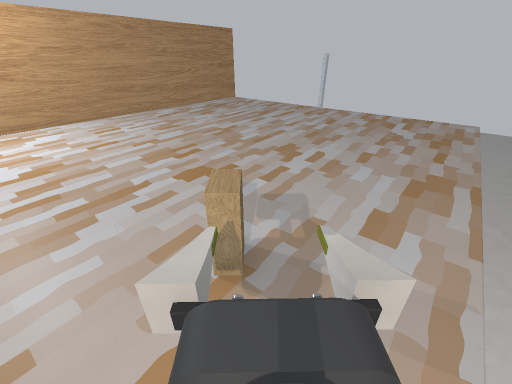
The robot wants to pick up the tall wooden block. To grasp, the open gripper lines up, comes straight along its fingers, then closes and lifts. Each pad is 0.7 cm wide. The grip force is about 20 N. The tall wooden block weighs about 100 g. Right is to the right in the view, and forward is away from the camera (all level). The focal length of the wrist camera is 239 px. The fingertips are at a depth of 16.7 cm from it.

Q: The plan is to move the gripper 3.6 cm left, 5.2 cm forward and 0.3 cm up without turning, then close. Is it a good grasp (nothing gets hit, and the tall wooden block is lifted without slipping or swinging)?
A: No

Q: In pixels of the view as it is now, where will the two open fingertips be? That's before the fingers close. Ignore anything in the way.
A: [185, 189] and [264, 188]

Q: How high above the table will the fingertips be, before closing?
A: 10.9 cm

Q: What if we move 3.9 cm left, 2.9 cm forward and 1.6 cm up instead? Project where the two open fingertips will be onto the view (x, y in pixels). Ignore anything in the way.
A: [171, 190] and [261, 189]

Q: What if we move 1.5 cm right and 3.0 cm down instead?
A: [240, 261] and [331, 259]
